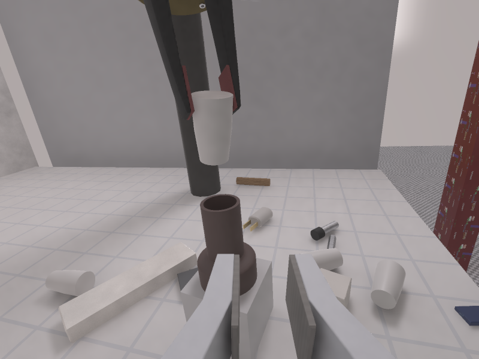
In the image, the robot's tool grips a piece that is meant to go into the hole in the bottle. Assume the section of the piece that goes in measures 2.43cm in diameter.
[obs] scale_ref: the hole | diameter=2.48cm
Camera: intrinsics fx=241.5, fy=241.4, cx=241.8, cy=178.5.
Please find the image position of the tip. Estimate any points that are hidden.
[214, 158]
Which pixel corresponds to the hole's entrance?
[220, 202]
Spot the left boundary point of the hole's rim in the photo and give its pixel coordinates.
[203, 204]
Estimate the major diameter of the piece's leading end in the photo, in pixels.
29 px
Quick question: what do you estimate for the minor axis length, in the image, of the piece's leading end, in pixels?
12 px
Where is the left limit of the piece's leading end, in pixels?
[199, 159]
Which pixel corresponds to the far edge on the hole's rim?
[219, 195]
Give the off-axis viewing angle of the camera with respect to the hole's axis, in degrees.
65°
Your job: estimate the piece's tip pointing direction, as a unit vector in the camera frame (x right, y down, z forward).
[-0.02, 0.86, 0.50]
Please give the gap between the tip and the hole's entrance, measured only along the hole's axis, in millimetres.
33 mm
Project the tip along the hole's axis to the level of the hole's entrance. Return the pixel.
[219, 201]
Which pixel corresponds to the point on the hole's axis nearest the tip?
[214, 159]
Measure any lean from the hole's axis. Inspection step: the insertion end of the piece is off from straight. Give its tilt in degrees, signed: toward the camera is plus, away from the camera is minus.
-10°
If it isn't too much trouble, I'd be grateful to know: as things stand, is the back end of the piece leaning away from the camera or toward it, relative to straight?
Toward
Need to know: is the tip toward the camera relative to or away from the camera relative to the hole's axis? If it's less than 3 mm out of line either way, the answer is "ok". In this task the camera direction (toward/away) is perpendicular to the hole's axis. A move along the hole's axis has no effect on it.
ok
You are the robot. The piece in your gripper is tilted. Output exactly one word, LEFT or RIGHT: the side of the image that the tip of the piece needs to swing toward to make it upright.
RIGHT
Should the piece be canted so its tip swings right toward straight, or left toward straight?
Right
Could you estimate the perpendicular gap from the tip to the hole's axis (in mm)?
1 mm
